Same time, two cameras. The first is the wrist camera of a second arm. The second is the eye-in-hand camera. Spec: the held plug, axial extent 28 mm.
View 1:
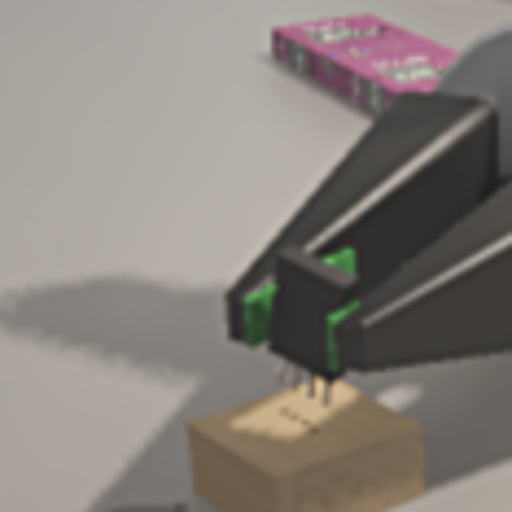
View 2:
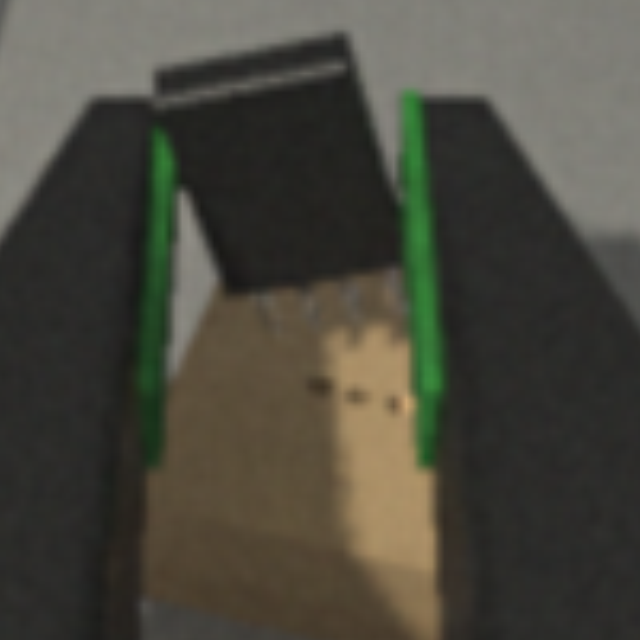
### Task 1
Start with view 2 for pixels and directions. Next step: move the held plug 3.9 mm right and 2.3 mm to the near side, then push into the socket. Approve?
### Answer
Not yet. Swing the held plug's upper end 15° right and 3° to the near side, pivoting on its bottom. Roll it 17° clockwise, as seen from its upper end. Then make that move, and push it straight in.
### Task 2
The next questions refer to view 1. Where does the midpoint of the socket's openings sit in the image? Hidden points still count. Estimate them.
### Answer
(298, 419)
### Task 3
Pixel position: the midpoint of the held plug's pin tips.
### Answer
(303, 392)
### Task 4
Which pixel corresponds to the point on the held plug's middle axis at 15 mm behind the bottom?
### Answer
(310, 325)
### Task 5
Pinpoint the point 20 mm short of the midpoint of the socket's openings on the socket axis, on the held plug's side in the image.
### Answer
(291, 320)
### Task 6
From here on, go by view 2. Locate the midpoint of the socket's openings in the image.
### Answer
(380, 398)
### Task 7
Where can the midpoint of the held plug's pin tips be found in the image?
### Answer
(336, 321)
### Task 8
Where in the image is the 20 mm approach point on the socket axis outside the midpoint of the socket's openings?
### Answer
(388, 238)
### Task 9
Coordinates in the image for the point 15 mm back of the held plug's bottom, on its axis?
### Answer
(291, 190)
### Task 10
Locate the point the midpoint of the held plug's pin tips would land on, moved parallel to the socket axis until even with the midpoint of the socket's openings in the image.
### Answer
(335, 376)
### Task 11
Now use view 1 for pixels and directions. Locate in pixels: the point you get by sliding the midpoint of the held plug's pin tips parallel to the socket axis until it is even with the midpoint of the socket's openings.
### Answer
(305, 428)
